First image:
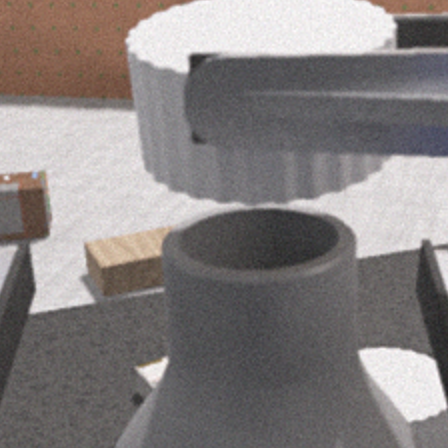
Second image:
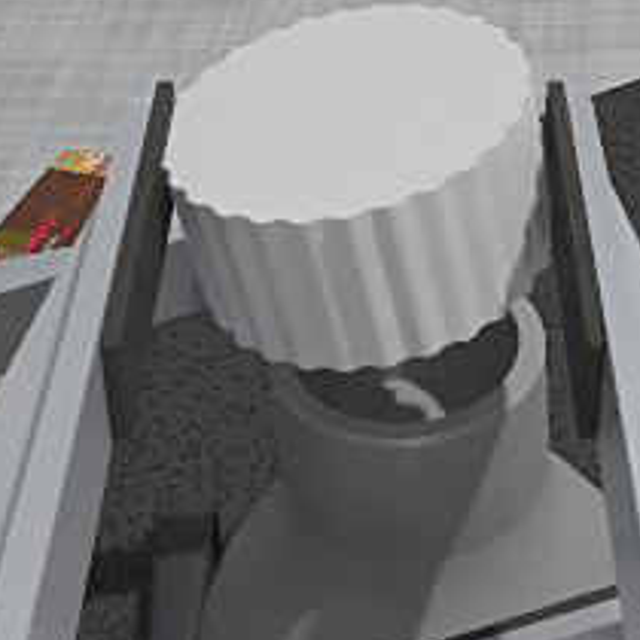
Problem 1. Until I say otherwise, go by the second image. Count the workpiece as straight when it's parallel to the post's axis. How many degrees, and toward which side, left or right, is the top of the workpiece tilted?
7.3 degrees, left

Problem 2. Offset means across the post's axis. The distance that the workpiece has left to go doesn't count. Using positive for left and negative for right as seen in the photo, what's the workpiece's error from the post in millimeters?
+2 mm

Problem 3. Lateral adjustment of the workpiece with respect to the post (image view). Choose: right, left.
Right

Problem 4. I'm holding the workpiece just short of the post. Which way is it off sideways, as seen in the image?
Left.

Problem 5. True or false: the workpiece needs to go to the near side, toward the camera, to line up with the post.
False

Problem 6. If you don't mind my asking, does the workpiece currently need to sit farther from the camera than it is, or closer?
farther

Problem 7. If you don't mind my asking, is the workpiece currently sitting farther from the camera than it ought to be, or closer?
closer
